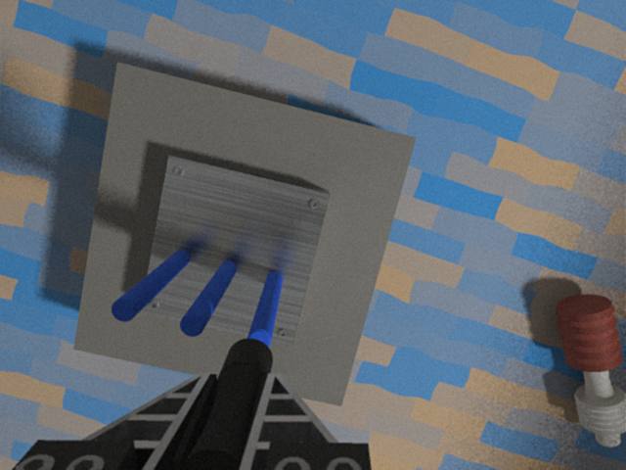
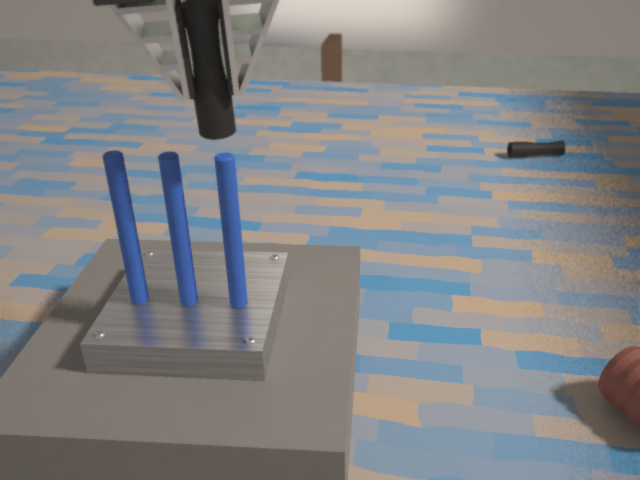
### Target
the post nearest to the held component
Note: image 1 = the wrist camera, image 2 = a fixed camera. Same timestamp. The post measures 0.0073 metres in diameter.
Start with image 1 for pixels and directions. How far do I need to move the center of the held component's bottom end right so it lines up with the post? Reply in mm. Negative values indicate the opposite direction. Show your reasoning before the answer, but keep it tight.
Leading end at [250, 358], post at [258, 340]
Gap along the axis ≈ 9.3 mm
Pushed straight on, it lands at [254, 344]
Its miss has a component of 3.6 px left
Scale that way ≈ 3.32 px/mm
Offset = 3.6 / 3.32 = 1.1 mm
Answer: 1.1

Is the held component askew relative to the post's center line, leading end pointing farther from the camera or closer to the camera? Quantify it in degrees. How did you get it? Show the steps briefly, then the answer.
If it were straight, the held component would be seen about 27° from end-on
It's seen about 31° from end-on
Its rear end leans 31 - 27 = 4° farther from the camera, so its leading end points closer to the camera
Answer: 4° closer

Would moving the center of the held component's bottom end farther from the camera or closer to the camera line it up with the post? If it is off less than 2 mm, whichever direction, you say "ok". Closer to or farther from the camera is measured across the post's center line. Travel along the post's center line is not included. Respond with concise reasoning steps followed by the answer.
Image 1: leading end at [250, 358], post at [258, 340]
Image 2: leading end at [217, 132], post at [224, 155]
Let g be the gap along the axis, d the offset away from image 1's camera, and s the offset to the right in image 1
s ≈ -1.1 mm
In image 1 it looks 5.2 mm out along the axis: 0.42 g + 0.91 d + 0.01 s = 5.2
In image 2 it looks 8.2 mm out along the axis: 0.93 g - 0.36 d - 0.11 s = 8.2
Solving: g = 9.3 mm, d = 1.5 mm
Answer: ok
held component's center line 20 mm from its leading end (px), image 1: [237, 401]
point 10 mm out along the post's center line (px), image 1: [255, 355]
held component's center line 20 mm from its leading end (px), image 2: [209, 76]
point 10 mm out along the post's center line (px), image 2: [221, 129]
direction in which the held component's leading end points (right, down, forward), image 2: [0.04, 0.83, 0.56]
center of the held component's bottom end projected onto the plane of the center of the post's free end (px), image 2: [220, 157]

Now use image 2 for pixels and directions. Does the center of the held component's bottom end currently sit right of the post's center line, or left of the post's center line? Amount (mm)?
1.4 mm left

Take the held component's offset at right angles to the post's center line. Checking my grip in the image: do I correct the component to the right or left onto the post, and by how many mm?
Right, 1.4 mm
